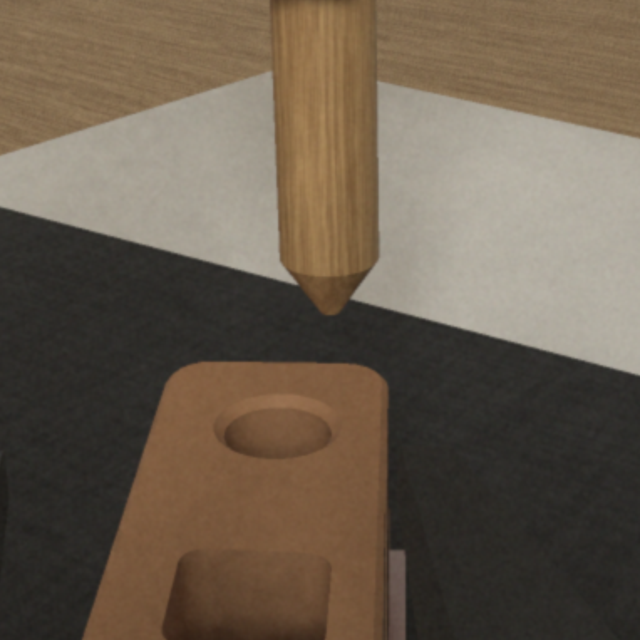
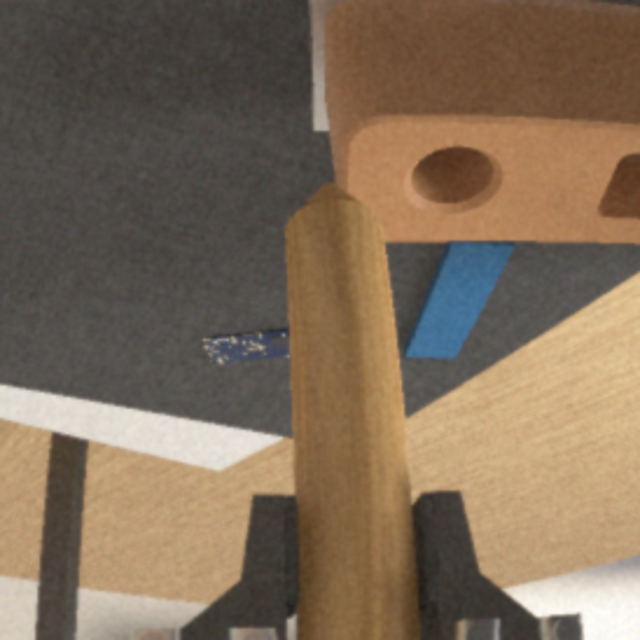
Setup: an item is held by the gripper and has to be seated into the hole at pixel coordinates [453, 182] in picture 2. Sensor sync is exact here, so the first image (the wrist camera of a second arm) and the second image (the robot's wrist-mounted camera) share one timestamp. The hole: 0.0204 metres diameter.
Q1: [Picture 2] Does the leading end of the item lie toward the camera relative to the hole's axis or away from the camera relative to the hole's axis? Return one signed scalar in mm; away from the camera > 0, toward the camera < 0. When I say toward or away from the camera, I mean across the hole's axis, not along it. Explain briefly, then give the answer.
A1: Picture 2: tip at (329, 188), hole at (453, 182)
Picture 1: tip at (330, 311), hole at (277, 425)
Let g be the gap along the axis, d the offset away from picture 2's camera, and s the offset to the right in picture 2
s ≈ -28.2 mm
In picture 2 it looks -4.6 mm out along the axis: 0.75 g + 0.65 d + 0.07 s = -4.6
In picture 1 it looks 11.9 mm across the axis (right is positive): -0.99 d + 0.1 s = 11.9
Solving: g = 9.4 mm, d = -14.9 mm
Answer: -14.9

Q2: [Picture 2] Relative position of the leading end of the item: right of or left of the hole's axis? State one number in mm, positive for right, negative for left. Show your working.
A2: Tip at (329, 188), hole at (453, 182)
Gap along the axis ≈ 9.4 mm
Pushed straight in, it lands at (326, 158)
Its miss has a component of 121.3 px left
Scale that way ≈ 4.3 px/mm
Offset = 121.3 / 4.3 = 28.2 mm
Answer: -28.2

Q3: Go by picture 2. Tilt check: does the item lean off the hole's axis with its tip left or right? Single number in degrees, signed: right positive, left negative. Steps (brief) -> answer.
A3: Tip at (329, 188)
50 mm back along its center line: (346, 395)
If it were straight, that would be at (349, 395)
The difference has a component of 2.9 px left
At about 5.46 px/mm, that's 2.9 / 5.46 = 0.5 mm
Its back end leans asin(0.5 / 50) = 1° that way, so its tip points right
Answer: +1

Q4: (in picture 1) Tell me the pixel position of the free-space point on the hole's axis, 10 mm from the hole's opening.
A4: (275, 378)

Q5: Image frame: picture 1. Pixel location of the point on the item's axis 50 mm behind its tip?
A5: (324, 76)

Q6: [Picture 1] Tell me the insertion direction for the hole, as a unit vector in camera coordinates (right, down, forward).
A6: [0.07, 0.93, 0.36]

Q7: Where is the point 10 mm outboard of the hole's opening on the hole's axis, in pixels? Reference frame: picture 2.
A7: (461, 213)

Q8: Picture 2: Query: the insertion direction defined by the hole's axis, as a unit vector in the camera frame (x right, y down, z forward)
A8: [0.01, -0.92, 0.39]

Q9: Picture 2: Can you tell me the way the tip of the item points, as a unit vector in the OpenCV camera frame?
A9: [0.02, -0.92, 0.39]

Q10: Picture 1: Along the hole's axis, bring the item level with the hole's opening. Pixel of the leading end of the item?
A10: (331, 351)

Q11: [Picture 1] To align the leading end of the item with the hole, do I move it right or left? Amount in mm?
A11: Left, 11.2 mm

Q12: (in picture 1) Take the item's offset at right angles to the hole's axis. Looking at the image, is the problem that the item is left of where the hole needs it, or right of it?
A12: It's right of it.
